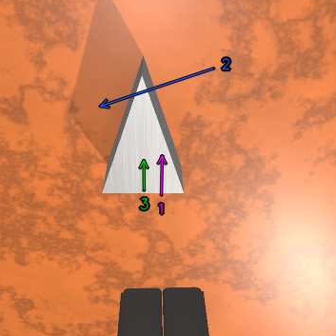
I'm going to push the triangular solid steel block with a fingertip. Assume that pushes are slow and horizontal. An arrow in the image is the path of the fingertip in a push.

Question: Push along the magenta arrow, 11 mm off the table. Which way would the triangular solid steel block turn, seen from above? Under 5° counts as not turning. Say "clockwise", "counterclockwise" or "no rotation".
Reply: counterclockwise

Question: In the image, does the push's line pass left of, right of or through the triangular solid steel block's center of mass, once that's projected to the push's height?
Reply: Right of it

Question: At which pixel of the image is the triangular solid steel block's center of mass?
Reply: (143, 144)

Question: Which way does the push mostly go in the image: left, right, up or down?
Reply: up

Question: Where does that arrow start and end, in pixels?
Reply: From (161, 195) to (162, 155)
